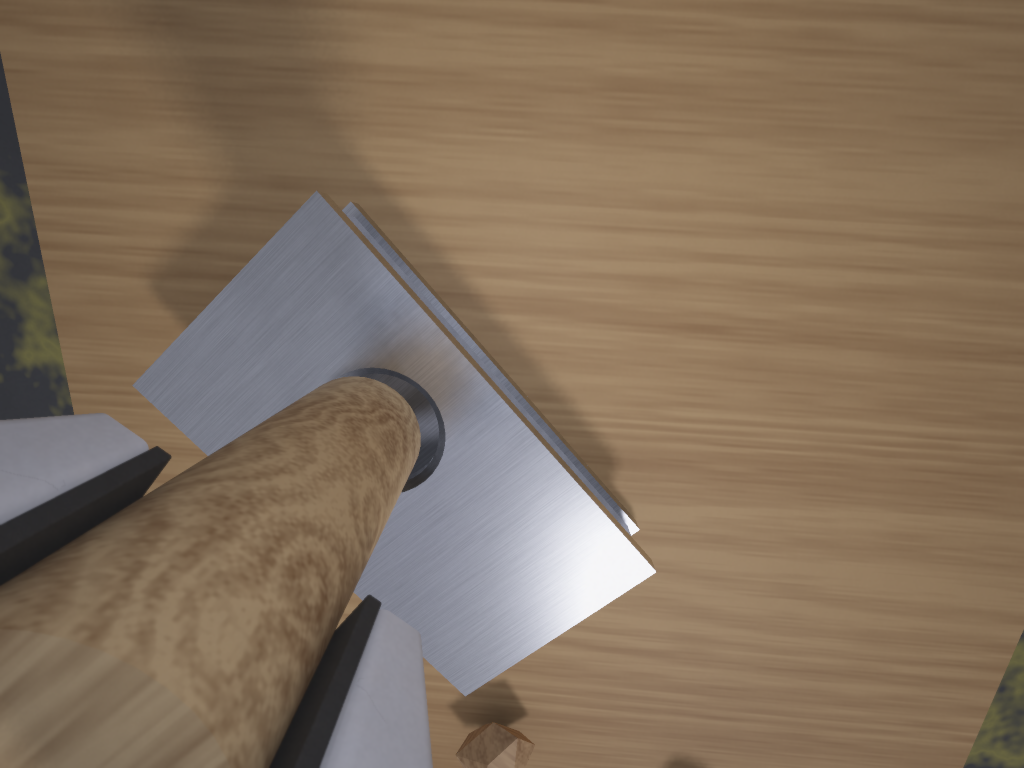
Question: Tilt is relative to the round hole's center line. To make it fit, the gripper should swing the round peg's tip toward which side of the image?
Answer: Right
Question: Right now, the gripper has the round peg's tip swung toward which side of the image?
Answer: Left
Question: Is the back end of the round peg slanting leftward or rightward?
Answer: It slants rightward.
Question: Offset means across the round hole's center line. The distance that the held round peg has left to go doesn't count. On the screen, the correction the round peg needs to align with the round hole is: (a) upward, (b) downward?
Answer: (b) downward
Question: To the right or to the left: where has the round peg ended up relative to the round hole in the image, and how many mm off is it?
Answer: To the left, 3.1 mm
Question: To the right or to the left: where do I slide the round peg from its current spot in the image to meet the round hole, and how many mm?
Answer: To the right, 3.1 mm
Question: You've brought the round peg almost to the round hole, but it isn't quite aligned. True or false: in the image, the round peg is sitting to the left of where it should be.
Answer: True
